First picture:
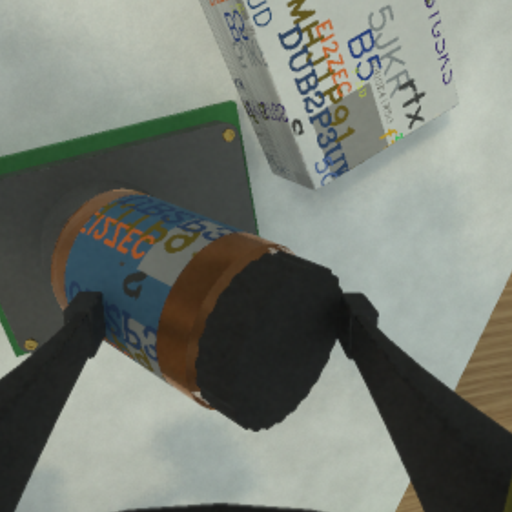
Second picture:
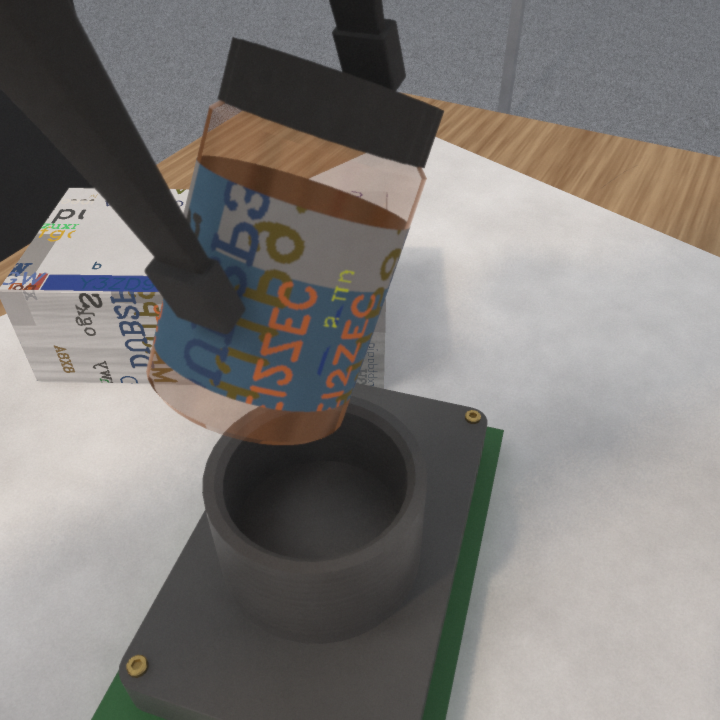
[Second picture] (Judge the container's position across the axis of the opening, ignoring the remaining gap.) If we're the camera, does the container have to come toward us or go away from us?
toward us
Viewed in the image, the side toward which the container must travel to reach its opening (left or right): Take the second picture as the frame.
Right
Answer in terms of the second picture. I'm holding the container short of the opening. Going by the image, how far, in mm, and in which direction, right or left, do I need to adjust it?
14.9 mm, right
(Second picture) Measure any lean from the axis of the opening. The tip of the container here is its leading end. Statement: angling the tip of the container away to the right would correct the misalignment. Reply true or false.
true
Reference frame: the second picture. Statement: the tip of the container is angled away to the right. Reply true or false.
false
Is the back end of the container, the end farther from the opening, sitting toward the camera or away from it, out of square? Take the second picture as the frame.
Away from it
